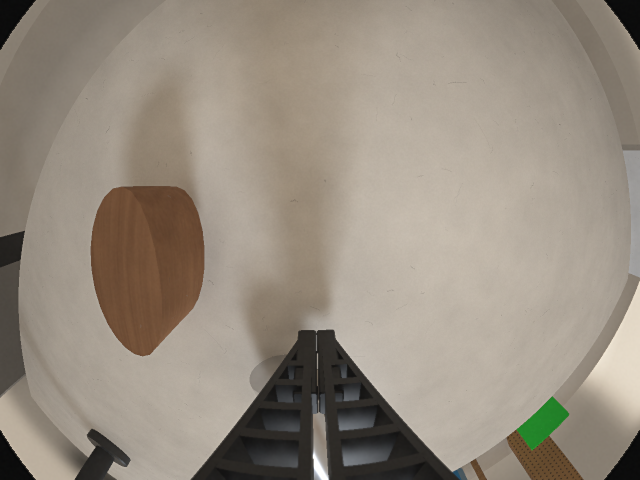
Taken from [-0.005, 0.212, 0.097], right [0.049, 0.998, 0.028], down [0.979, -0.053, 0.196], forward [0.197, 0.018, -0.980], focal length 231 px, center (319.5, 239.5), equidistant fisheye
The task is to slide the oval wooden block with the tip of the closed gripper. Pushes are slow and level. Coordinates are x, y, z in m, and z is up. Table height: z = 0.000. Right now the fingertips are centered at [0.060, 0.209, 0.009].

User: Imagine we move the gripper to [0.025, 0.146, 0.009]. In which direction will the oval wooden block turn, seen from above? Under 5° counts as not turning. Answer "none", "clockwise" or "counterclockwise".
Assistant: none
